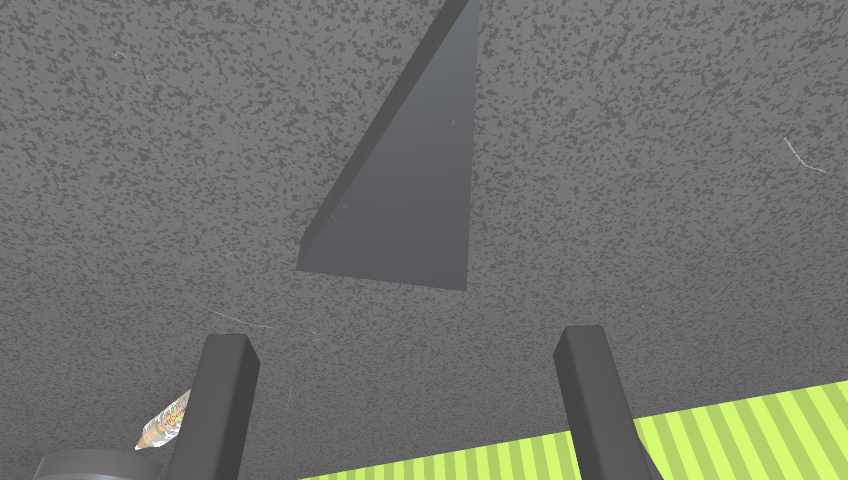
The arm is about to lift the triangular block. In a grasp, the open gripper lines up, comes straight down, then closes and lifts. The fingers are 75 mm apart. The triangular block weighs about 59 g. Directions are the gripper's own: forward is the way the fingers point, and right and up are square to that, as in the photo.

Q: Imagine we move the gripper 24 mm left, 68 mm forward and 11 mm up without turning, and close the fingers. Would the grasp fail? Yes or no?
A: Yes

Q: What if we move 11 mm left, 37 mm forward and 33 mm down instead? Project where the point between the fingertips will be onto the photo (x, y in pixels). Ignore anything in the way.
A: (375, 299)

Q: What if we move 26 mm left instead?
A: (303, 347)
